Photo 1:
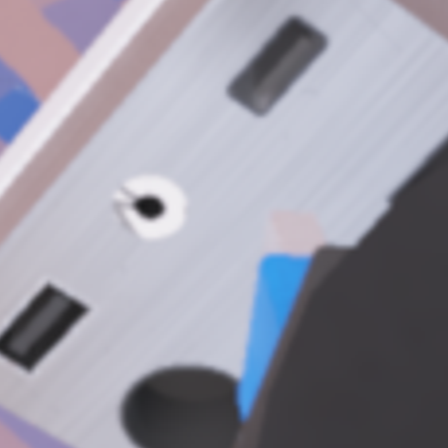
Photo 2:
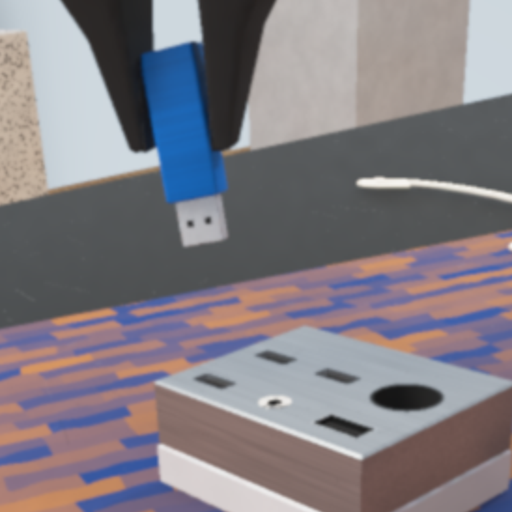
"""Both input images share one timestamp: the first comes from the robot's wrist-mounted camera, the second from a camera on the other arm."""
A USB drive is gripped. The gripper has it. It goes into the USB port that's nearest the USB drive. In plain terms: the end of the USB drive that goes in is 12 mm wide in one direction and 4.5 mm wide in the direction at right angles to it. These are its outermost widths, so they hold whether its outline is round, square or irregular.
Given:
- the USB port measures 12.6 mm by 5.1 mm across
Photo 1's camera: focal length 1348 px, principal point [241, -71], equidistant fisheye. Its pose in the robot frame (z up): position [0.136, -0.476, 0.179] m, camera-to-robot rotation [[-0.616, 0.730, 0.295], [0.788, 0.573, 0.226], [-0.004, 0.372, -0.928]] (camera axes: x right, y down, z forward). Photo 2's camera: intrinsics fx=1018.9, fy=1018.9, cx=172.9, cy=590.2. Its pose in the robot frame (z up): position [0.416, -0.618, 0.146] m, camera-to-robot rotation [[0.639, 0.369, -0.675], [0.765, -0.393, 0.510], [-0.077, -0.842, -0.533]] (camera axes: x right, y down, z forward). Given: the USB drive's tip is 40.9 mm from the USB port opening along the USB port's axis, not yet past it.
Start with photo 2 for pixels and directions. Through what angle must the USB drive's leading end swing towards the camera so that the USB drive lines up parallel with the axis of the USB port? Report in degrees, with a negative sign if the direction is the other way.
-9

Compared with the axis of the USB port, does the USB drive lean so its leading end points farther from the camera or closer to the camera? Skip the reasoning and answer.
Closer

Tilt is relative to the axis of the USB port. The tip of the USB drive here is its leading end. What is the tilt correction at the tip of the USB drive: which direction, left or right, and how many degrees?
Left, 7°

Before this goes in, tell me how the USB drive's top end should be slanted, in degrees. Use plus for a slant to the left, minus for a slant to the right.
-7°

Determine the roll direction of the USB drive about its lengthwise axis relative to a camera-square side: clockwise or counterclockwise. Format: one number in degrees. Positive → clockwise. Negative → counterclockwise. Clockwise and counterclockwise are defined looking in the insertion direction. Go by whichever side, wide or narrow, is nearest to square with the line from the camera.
20

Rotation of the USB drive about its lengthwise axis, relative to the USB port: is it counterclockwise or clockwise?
Counterclockwise

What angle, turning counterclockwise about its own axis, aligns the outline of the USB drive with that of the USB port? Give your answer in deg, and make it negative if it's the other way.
-30

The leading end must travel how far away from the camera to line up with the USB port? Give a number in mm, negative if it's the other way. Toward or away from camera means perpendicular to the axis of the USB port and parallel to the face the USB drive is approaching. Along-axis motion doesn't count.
0
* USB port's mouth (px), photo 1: [277, 66]
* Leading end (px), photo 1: [283, 267]
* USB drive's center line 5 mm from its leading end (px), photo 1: [291, 292]
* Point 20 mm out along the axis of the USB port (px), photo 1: [280, 153]
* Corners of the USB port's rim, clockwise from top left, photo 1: [293, 17], [326, 41], [261, 113], [228, 91]
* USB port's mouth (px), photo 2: [214, 381]
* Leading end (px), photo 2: [205, 242]
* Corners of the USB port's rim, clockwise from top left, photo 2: [194, 378], [206, 374], [234, 383], [221, 388]
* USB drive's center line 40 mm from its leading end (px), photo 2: [178, 86]
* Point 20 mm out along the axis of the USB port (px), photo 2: [210, 315]
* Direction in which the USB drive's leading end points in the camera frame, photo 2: [0.20, 0.90, 0.38]
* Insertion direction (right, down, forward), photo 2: [0.08, 0.84, 0.53]
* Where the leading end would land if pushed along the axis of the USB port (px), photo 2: [213, 381]
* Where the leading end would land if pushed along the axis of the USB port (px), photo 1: [275, 66]

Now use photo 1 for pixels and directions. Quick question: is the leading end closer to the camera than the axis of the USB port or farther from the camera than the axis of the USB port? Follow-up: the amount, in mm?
0 mm
